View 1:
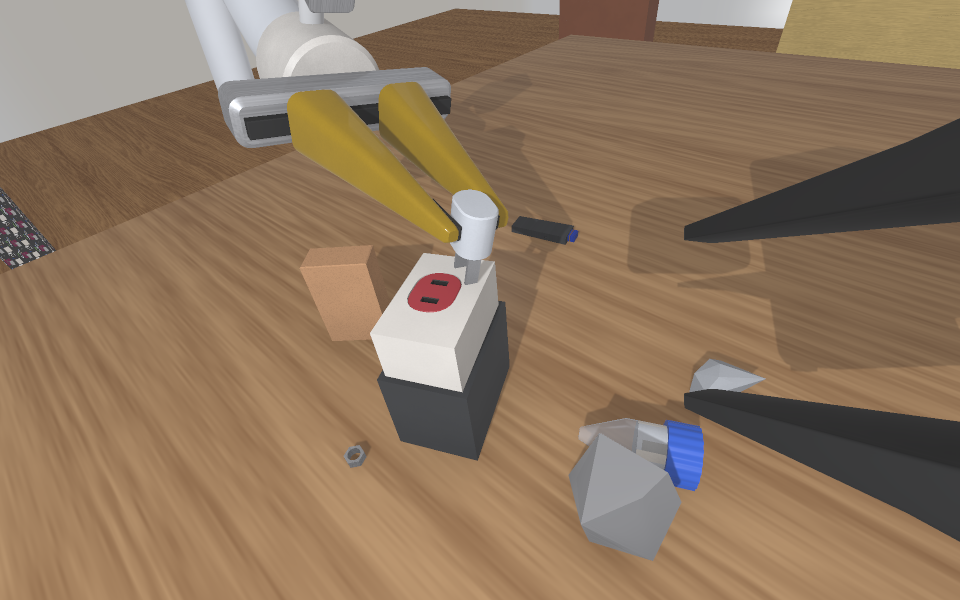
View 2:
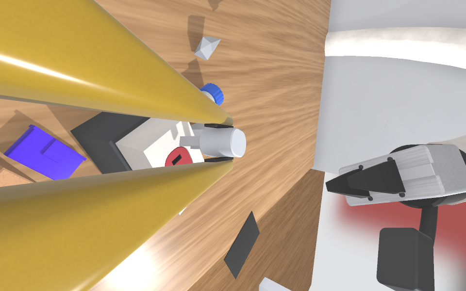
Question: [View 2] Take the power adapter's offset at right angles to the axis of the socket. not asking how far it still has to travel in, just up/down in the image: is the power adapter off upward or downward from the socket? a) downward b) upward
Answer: b
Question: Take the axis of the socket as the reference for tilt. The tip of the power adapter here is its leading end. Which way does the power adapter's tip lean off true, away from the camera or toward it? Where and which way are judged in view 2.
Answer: Toward
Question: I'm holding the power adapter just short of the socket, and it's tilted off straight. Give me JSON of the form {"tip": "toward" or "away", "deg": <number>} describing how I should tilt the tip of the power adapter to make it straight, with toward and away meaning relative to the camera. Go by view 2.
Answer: {"tip": "away", "deg": 6}
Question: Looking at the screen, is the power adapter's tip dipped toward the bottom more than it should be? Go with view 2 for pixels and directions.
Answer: Yes
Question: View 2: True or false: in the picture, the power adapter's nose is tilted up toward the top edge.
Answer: False
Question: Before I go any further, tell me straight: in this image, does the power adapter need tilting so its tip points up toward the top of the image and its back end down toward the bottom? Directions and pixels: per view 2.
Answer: Yes
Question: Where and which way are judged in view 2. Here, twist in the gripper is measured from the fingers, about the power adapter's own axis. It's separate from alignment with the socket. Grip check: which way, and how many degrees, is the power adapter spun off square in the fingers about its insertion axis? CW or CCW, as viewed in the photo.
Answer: CW 10°
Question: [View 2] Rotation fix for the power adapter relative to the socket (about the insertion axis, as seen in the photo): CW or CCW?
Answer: CW
